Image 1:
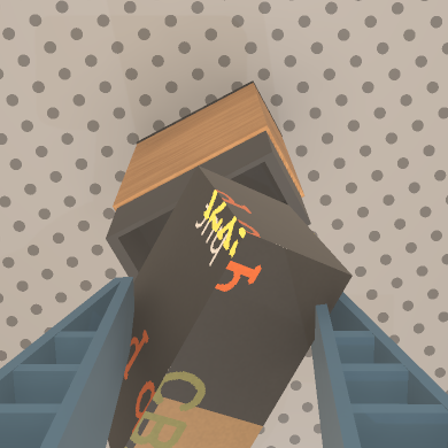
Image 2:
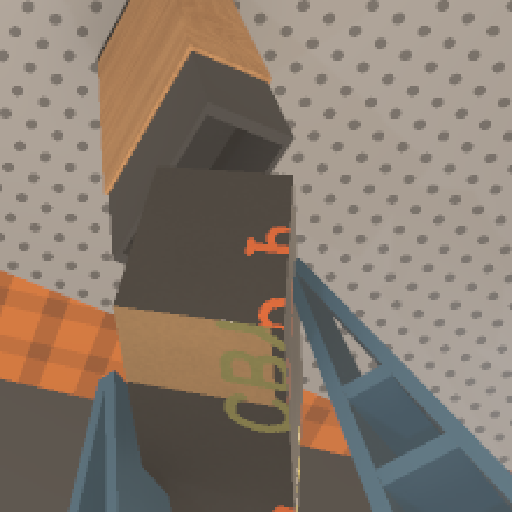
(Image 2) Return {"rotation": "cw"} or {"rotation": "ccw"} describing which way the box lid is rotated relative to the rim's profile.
{"rotation": "ccw"}
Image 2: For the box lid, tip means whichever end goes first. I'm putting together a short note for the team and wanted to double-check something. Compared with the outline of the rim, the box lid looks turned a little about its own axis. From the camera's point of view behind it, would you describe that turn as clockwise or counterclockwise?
Counterclockwise
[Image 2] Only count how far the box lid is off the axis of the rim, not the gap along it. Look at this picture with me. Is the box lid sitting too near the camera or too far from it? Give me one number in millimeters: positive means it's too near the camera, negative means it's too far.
+4 mm
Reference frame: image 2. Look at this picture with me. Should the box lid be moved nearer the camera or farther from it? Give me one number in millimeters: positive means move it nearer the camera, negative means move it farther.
-4 mm
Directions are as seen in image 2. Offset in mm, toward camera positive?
4 mm
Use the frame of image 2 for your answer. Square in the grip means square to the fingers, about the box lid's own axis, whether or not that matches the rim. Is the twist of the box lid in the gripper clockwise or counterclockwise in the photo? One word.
clockwise
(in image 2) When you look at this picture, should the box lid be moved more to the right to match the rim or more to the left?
left
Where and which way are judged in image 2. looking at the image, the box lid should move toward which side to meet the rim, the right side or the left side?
the left side
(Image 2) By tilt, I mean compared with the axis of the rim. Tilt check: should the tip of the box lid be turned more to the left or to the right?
left
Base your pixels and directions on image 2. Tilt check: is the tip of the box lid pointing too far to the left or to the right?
right
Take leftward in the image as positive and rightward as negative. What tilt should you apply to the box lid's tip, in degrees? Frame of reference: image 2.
17.1°
